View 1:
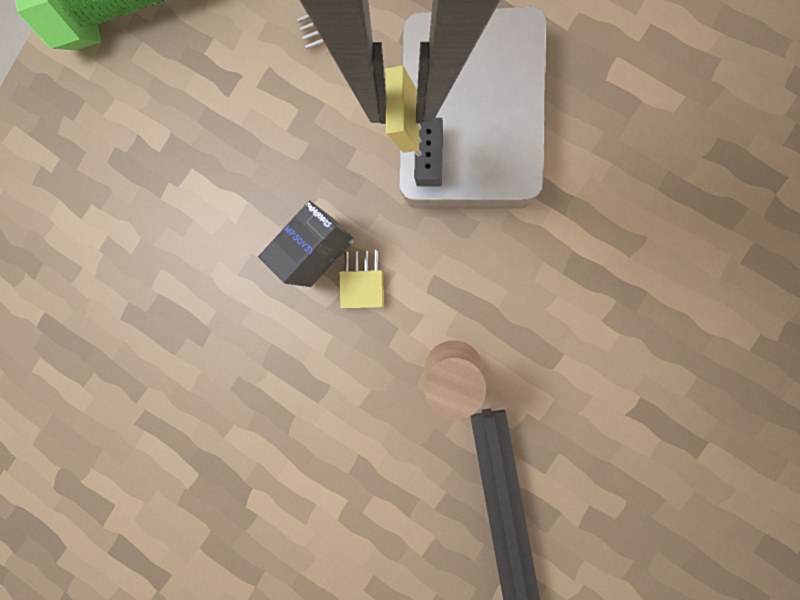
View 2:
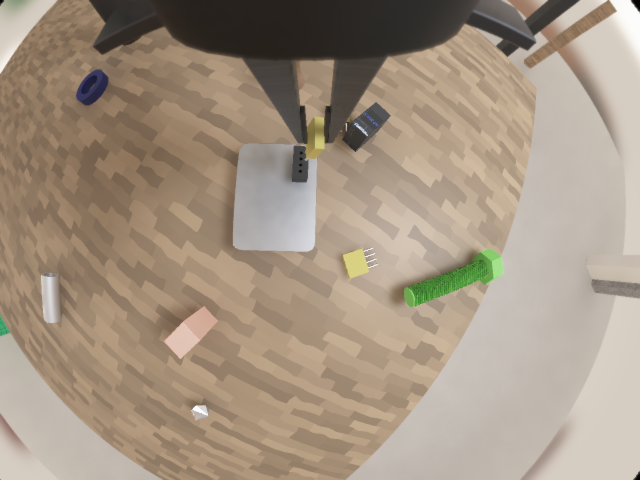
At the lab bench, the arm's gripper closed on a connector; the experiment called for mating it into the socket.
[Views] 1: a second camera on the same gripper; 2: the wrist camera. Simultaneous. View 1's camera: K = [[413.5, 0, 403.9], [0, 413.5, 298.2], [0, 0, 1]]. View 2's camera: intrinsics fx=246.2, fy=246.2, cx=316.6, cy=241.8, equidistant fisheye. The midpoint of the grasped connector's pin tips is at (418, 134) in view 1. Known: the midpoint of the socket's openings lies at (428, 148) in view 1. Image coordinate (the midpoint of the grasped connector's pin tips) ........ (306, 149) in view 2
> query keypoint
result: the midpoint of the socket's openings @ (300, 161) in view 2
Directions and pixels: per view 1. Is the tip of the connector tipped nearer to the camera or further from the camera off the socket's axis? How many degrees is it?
2° nearer

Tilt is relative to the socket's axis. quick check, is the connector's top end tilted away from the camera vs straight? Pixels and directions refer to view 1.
yes

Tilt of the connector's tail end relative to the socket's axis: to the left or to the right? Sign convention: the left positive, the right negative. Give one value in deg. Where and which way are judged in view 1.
11

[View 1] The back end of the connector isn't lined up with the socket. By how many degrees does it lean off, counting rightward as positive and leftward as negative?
-11°

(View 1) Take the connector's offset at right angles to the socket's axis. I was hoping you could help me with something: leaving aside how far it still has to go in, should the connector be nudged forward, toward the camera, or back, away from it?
back

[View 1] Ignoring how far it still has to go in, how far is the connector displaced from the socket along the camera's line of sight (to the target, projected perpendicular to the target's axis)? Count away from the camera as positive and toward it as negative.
-1.8 mm

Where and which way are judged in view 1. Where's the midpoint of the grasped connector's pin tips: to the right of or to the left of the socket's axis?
Left
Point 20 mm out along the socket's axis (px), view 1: (425, 129)
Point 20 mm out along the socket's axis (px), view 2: (302, 152)
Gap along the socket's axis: 2.05 cm
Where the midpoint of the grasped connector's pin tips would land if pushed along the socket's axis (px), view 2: (304, 159)
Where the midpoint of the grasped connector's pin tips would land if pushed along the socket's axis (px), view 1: (422, 153)
